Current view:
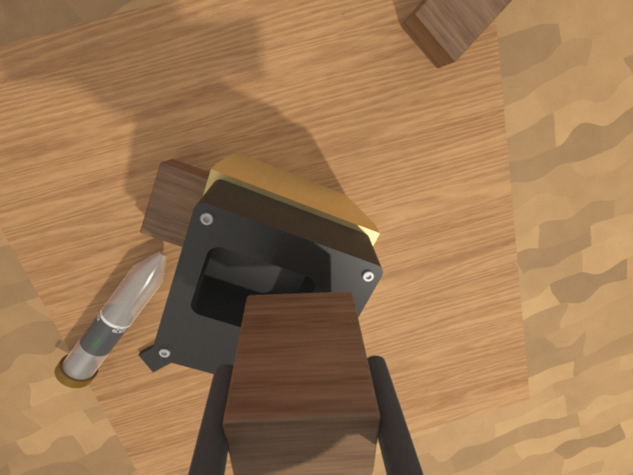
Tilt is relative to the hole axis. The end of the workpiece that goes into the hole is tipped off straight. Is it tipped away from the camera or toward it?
toward
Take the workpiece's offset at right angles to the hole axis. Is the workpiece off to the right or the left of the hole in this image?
The right
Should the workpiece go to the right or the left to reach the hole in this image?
The left
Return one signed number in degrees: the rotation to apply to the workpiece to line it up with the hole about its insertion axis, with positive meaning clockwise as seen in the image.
23.4
